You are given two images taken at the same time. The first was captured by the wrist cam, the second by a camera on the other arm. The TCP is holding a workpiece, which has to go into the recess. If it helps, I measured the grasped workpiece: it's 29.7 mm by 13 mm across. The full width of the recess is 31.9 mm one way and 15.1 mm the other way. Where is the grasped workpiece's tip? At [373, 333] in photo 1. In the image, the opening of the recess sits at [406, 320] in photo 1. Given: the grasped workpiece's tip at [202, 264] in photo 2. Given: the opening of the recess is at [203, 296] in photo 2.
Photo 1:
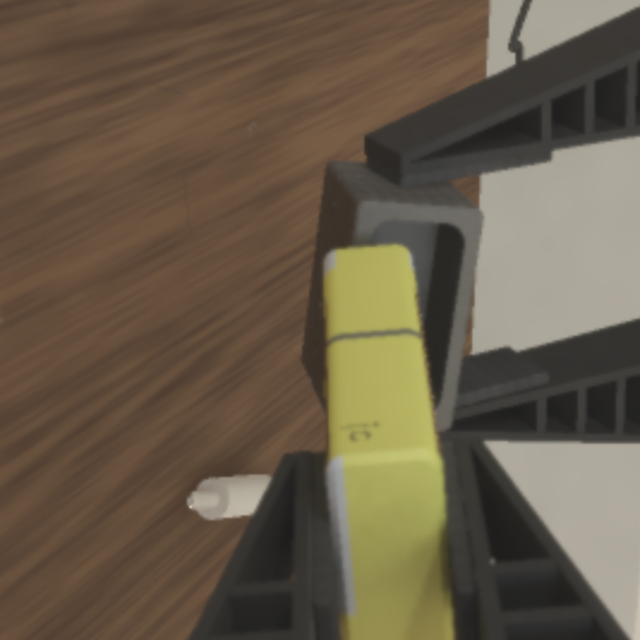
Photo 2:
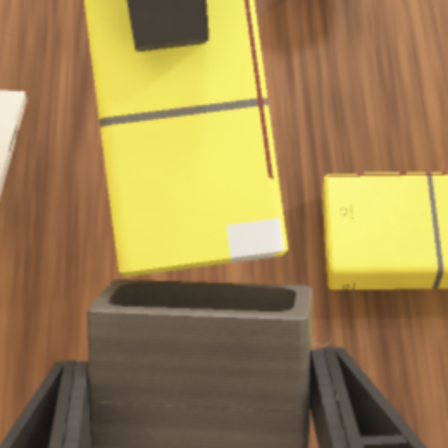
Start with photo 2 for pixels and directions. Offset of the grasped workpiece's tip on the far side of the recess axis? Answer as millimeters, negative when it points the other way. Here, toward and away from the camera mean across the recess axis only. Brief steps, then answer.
Photo 2: tip at [202, 264], recess at [203, 296]
Photo 1: tip at [373, 333], recess at [406, 320]
Let g be the gap along the axis, d the offset away from photo 2's camera, and s the offset to the right in photo 2
s ≈ 0.0 mm
In photo 2 it looks 5.7 mm out along the axis: 0.96 g + 0.27 d = 5.7
In photo 1 it looks -5.2 mm across the axis (right is positive): -0.85 d + 0.53 s = -5.2
Solving: g = 4.2 mm, d = 6.1 mm
Final answer: 6.1
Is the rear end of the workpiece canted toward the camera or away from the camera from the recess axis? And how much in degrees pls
away, 11°
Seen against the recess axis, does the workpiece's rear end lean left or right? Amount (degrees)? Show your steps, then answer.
Tip at [202, 264]
30 mm back along its center line: [180, 98]
If it were straight, that would be at [201, 96]
The difference has a component of 21.2 px left
At about 5.64 px/mm, that's 21.2 / 5.64 = 3.8 mm
Its rear end leans asin(3.8 / 30) = 7° that way, so its tip points right
Final answer: left, 7°
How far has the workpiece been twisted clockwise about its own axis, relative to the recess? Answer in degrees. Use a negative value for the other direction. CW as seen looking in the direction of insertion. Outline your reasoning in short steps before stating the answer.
Across its tip, its midline runs from [125, 275] to [280, 253]
Matched to the recess, that would run from [127, 273] to [280, 254]
So it's rolled about 13° counterclockwise
Final answer: -13
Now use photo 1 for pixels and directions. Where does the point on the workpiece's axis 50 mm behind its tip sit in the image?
[390, 539]
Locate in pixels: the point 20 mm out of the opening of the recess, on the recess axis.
[440, 370]
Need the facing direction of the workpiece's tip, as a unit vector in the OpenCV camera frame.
[-0.04, -0.38, 0.93]
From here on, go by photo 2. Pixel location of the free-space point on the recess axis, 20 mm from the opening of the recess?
[202, 182]
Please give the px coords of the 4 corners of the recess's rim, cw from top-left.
[122, 282], [297, 288], [292, 312], [102, 305]
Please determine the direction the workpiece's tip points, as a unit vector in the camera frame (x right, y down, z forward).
[0.13, 0.99, -0.05]
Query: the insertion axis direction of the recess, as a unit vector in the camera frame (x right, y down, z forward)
[0.01, 0.99, 0.14]
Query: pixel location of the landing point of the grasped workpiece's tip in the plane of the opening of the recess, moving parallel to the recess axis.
[203, 287]
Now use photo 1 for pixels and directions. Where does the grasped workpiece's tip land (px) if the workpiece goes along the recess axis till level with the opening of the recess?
[367, 323]
